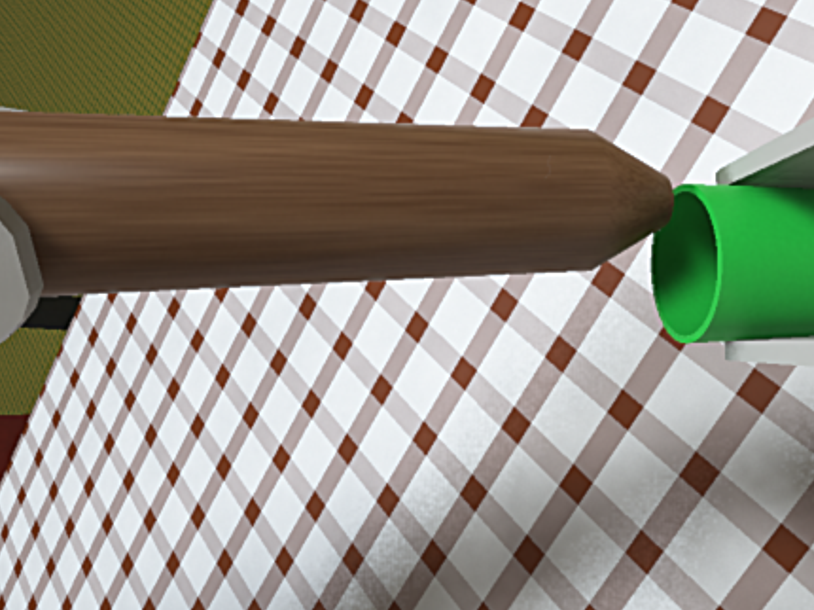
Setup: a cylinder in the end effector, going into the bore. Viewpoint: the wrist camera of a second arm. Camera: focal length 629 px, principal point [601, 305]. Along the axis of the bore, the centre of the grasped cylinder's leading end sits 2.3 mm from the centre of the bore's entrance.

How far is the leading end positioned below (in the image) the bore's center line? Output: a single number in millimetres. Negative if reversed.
-10
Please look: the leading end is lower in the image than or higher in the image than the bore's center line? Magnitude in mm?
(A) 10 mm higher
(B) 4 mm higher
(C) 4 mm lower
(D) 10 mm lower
A
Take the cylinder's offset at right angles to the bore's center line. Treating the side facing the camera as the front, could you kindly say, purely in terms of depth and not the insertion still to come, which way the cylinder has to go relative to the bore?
Toward the front
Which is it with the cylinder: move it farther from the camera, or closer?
Move it closer to the camera, 3 mm.
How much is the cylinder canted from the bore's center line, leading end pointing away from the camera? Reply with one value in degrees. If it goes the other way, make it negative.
0
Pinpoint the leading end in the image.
[662, 200]
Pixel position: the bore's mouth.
[682, 264]
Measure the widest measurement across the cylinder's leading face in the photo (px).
52
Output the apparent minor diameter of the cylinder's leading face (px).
22
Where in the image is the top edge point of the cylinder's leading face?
[662, 174]
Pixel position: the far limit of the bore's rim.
[653, 260]
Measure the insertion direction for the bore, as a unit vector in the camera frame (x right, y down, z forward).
[0.95, -0.03, 0.32]
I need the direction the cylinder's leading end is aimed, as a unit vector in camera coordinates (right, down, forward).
[0.94, -0.06, 0.32]
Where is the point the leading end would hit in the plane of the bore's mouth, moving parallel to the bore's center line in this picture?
[675, 201]
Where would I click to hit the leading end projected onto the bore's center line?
[669, 264]
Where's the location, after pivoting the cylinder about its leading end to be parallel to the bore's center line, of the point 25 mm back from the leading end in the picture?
[510, 196]
